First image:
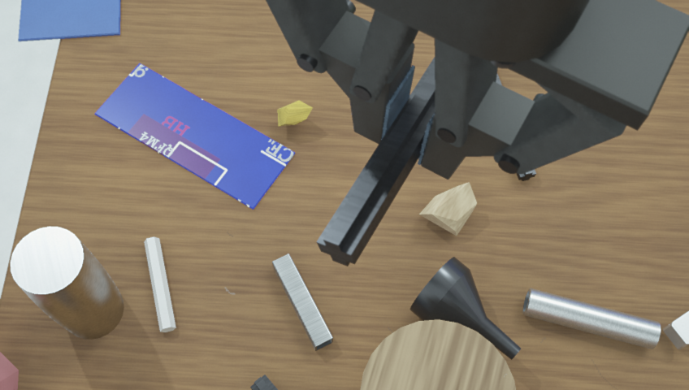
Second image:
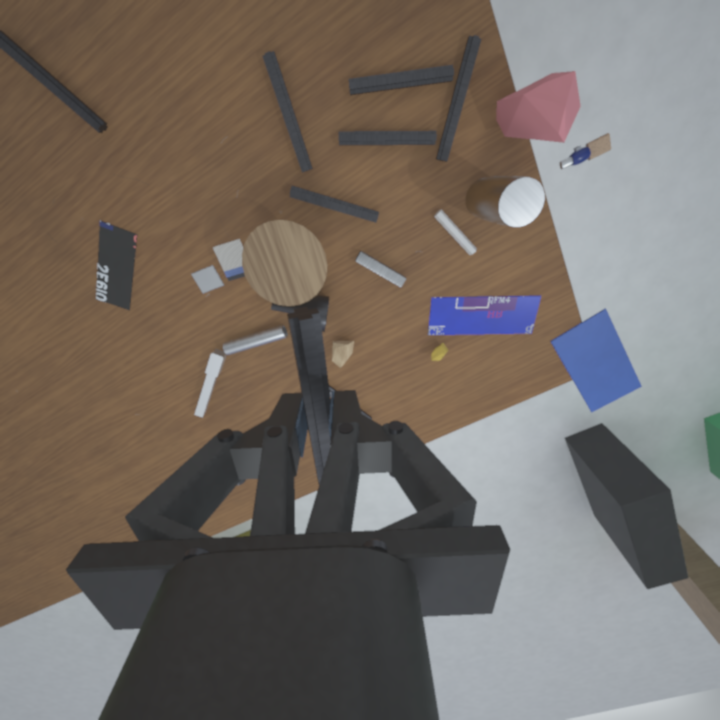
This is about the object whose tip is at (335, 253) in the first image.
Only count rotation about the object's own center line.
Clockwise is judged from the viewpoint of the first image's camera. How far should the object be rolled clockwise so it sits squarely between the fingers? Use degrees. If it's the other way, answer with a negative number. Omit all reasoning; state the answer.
+19

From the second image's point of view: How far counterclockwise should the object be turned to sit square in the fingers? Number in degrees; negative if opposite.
-19

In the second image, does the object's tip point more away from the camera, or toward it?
Toward

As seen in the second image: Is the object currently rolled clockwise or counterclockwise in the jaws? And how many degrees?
Counterclockwise, 19°

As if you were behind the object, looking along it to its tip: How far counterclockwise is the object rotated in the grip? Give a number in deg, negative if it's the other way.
-19
